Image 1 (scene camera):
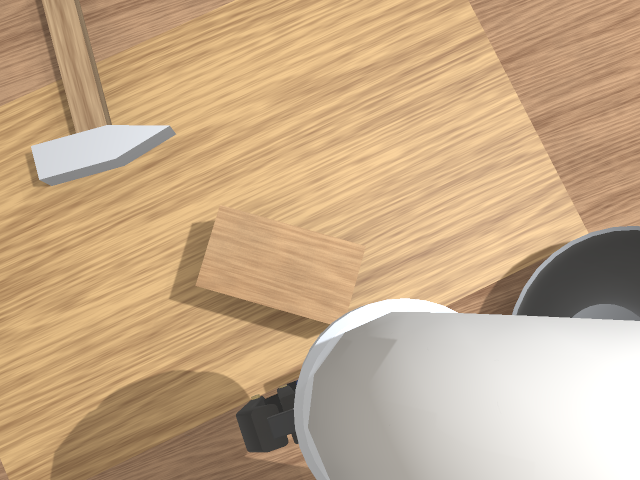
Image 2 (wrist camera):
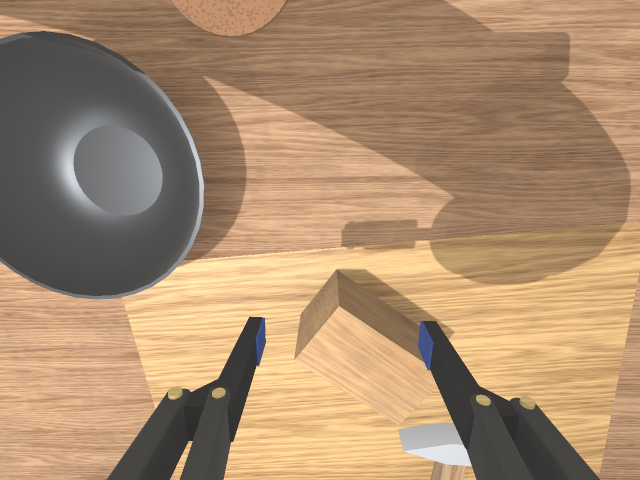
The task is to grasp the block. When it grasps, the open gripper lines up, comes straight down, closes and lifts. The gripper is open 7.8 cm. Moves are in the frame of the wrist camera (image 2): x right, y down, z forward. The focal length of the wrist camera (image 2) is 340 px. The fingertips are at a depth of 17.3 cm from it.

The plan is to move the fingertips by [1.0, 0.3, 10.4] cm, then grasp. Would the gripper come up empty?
Yes

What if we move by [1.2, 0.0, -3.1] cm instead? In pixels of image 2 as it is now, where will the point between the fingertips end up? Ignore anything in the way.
[374, 351]

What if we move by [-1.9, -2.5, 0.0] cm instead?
[304, 283]

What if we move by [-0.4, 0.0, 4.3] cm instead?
[331, 313]
